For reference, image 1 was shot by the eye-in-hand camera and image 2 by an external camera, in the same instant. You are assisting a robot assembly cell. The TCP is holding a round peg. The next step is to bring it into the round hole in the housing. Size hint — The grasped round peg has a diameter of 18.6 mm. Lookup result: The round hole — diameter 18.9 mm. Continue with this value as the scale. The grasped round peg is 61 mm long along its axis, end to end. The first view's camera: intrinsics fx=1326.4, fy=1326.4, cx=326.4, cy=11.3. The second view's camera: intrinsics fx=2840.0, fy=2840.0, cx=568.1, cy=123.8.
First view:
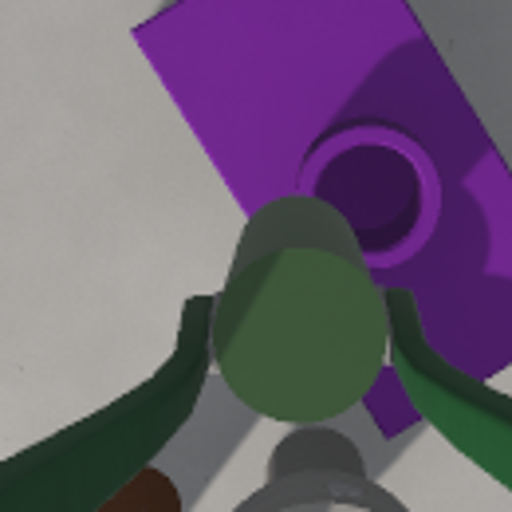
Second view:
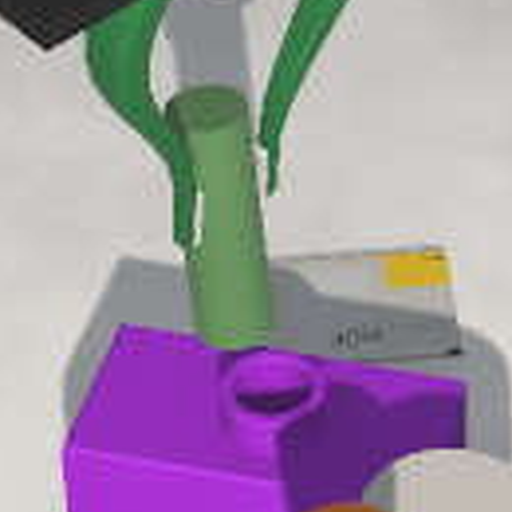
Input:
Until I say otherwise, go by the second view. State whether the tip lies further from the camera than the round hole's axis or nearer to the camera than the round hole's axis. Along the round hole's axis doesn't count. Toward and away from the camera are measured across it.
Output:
nearer
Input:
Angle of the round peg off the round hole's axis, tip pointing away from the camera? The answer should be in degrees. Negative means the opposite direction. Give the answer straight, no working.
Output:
-4
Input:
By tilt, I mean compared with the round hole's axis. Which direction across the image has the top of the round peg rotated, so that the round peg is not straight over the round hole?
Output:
Left
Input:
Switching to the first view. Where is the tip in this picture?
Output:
(297, 256)
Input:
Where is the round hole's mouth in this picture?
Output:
(370, 197)
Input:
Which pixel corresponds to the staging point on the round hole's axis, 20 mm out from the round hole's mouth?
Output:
(378, 222)
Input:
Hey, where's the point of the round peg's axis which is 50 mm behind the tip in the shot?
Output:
(299, 315)
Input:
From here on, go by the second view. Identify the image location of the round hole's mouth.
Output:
(272, 385)
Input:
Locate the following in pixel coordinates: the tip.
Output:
(235, 324)
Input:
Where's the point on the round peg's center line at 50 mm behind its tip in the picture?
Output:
(211, 150)
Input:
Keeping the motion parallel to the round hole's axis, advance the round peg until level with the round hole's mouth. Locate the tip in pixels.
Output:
(240, 418)
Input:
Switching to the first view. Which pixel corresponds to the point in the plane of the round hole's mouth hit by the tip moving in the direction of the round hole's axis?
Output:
(296, 214)
